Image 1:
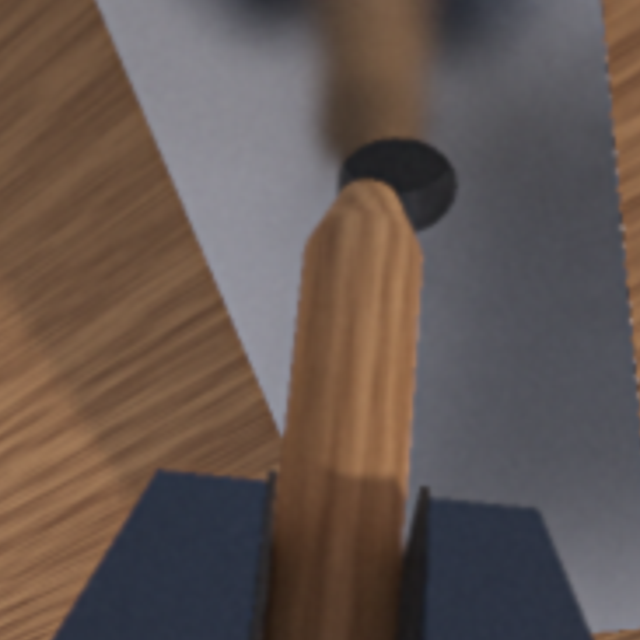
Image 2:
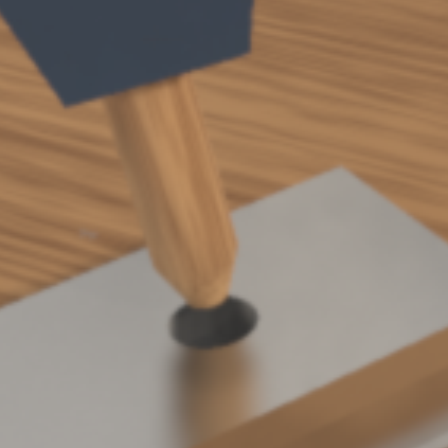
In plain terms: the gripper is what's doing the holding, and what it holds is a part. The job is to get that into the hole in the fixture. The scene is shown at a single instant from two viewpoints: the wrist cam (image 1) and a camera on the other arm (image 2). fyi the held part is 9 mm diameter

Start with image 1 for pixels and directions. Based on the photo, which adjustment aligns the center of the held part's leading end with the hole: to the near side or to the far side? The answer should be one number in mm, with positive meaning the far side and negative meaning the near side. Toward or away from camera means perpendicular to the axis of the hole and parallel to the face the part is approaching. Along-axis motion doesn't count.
0
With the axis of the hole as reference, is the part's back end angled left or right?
left
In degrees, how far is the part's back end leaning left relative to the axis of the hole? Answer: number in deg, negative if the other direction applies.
+2
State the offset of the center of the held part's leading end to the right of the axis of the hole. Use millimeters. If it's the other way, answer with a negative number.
-2
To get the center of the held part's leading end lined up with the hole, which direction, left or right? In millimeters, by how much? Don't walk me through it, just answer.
2 mm right
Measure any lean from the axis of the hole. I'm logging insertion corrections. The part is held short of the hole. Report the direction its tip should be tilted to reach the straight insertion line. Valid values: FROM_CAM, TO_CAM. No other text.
FROM_CAM
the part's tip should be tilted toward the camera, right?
no
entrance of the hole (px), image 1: [396, 188]
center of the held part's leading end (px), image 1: [367, 202]
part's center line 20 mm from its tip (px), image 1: [348, 417]
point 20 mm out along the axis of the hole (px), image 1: [389, 382]
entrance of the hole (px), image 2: [213, 321]
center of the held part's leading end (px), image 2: [207, 295]
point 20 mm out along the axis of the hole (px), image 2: [187, 158]
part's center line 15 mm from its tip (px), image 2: [172, 175]
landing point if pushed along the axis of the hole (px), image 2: [209, 310]
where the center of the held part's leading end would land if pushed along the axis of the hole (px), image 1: [368, 184]
